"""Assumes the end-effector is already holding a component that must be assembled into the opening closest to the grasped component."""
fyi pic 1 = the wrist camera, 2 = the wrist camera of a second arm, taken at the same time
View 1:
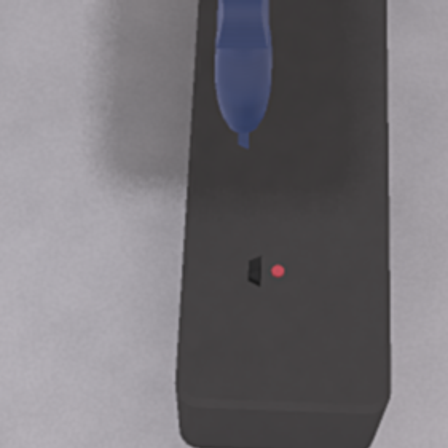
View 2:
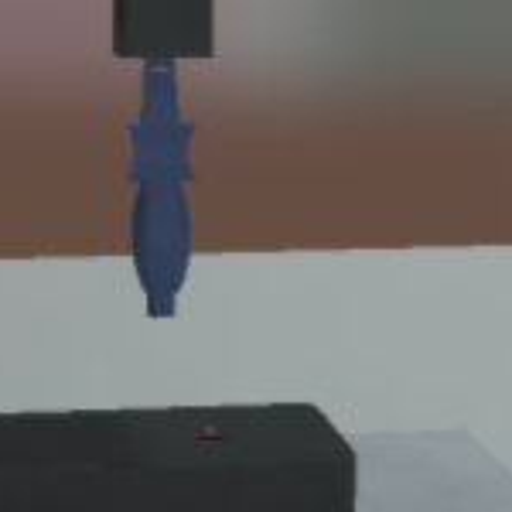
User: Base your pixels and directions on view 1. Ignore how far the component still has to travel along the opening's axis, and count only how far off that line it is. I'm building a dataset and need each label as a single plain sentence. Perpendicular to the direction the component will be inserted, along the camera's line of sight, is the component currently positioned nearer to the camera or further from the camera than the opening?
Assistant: It is positioned further from the camera.
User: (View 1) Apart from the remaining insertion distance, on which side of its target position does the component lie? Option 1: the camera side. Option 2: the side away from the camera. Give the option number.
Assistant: 2
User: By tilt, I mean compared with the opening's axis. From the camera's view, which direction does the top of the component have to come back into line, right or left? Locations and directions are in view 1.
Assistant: Right
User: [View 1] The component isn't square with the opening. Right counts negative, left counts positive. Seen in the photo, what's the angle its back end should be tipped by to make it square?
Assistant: -2°
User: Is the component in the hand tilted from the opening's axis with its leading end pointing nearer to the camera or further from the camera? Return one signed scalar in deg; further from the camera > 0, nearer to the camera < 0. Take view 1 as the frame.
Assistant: -1
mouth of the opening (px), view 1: (254, 271)
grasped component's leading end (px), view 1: (243, 135)
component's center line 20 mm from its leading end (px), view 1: (243, 38)
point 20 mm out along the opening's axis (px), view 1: (259, 204)
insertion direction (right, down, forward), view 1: [0.00, 0.32, 0.95]
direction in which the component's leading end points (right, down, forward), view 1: [0.03, 0.34, 0.94]
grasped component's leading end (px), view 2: (162, 316)
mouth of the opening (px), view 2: (212, 438)
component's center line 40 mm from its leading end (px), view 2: (159, 93)
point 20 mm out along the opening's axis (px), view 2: (213, 331)
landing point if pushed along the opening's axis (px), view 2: (161, 445)
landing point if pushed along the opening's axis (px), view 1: (240, 221)
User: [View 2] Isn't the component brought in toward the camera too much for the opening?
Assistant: Yes
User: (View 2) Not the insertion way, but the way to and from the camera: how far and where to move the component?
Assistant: 4 mm farther from the camera
